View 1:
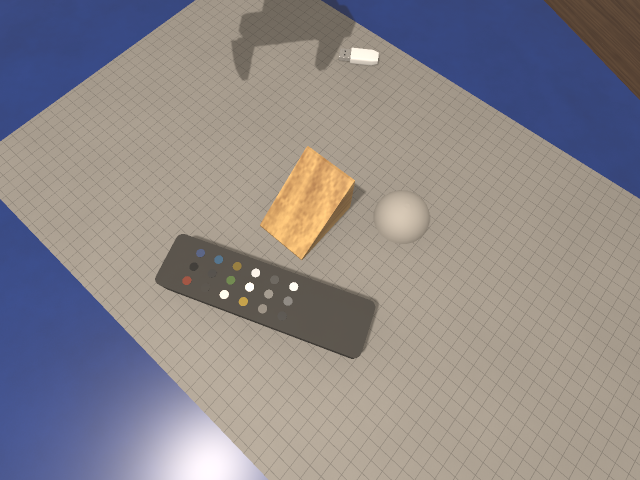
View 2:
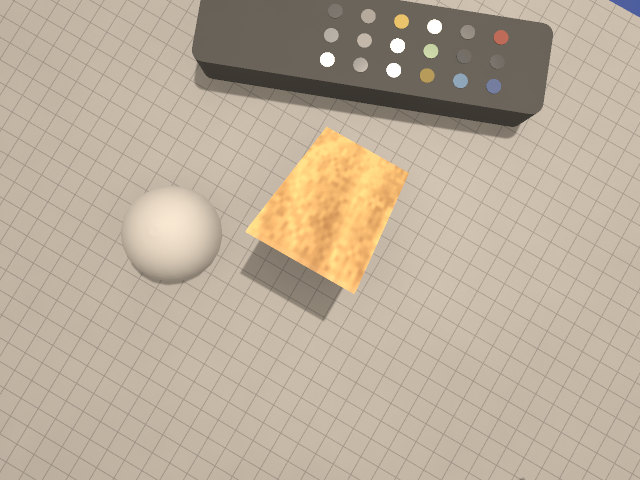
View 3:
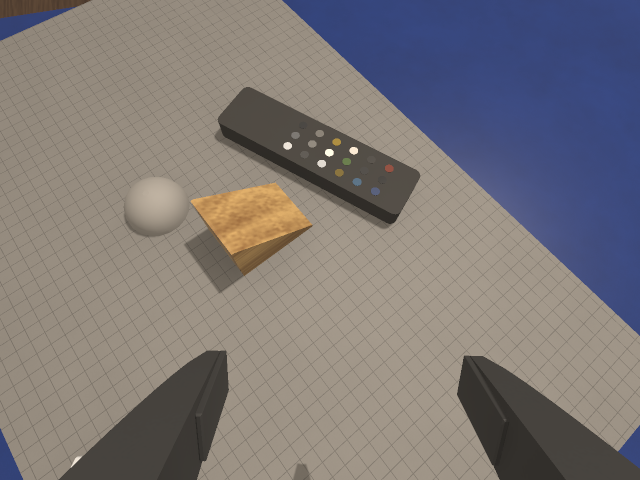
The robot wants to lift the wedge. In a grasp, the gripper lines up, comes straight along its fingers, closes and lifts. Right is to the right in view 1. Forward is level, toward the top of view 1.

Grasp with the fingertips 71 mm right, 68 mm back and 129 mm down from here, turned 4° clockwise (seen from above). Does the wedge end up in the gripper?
No
